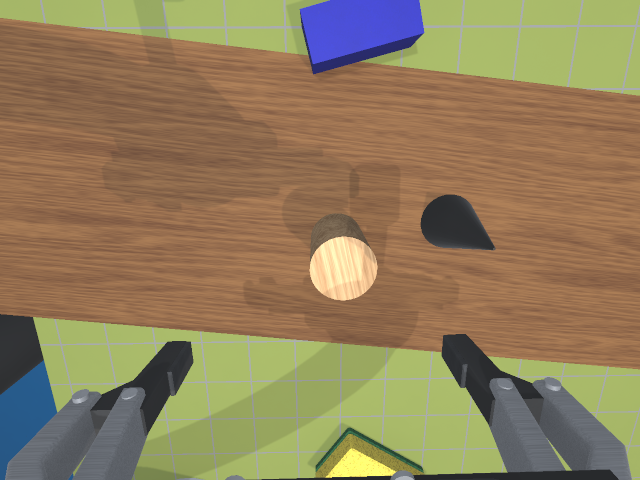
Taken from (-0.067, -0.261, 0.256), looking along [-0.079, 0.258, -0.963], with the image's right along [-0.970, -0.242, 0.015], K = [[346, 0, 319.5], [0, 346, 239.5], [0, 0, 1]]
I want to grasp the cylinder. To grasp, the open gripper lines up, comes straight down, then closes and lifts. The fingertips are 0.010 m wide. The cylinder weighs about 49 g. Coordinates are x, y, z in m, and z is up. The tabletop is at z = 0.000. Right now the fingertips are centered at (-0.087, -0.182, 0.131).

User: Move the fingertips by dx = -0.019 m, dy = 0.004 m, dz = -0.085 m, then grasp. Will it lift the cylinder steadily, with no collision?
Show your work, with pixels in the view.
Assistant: Open fingertips: (264, 287) and (421, 283)
Their height above the table: 0.045 m
Way in: clear.
The fingers overlap it by 0.022 m from their tips.
They meet a corner or a slope.
That's too steep for friction to hold.
Answer: No
